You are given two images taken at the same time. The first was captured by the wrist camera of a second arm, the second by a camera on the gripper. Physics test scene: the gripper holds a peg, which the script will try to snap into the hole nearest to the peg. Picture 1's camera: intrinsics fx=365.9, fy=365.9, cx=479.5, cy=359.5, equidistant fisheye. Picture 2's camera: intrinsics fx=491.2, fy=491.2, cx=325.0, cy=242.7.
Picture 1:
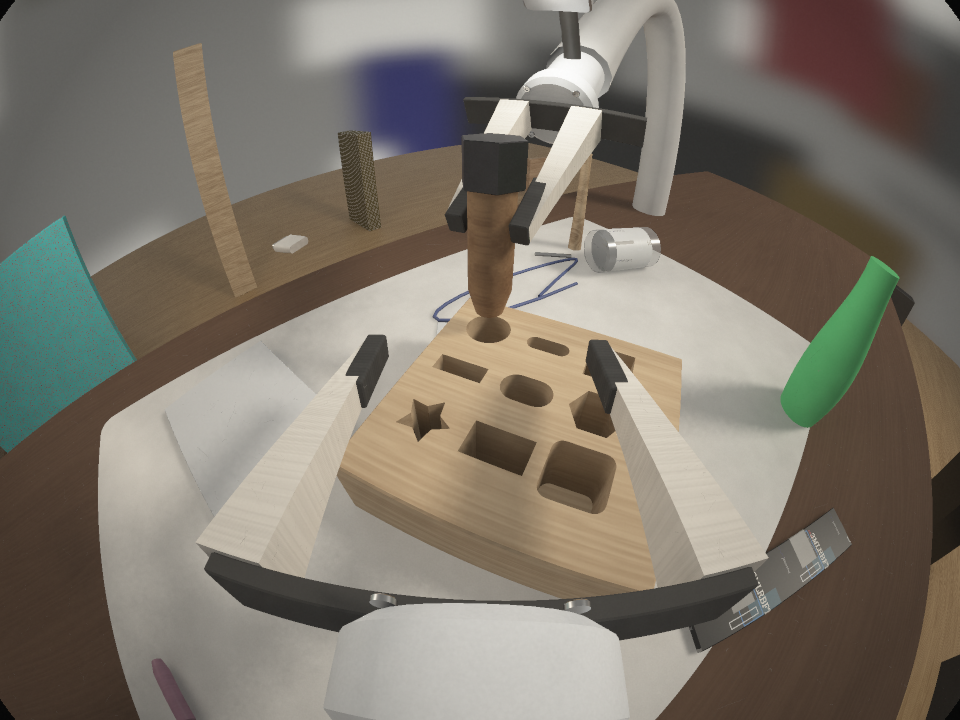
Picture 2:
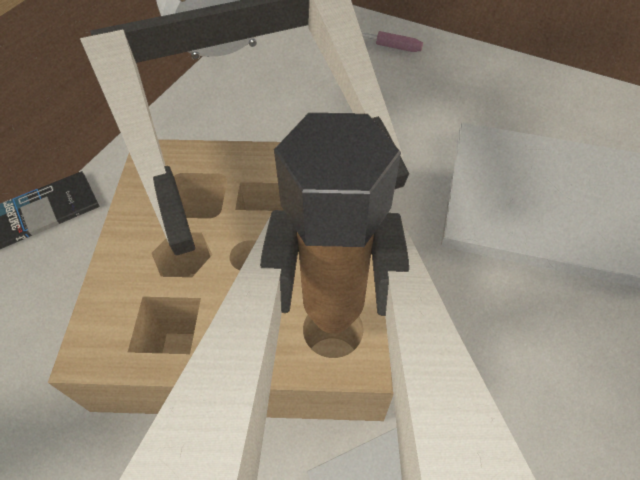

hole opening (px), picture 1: (488, 328)
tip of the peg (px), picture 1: (489, 309)
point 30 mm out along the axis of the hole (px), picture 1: (489, 286)
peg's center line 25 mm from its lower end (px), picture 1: (490, 272)
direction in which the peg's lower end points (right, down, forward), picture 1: [-0.01, 0.73, 0.68]
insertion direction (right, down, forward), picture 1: [-0.01, 0.73, 0.68]
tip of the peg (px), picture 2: (333, 315)
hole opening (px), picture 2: (333, 329)
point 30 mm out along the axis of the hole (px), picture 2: (333, 297)
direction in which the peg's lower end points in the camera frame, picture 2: [0.00, 0.56, 0.83]
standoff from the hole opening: 14 mm
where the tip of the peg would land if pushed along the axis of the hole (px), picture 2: (333, 329)
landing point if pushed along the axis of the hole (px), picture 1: (488, 328)
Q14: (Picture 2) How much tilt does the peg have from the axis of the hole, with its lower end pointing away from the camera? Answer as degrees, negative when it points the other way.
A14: 0
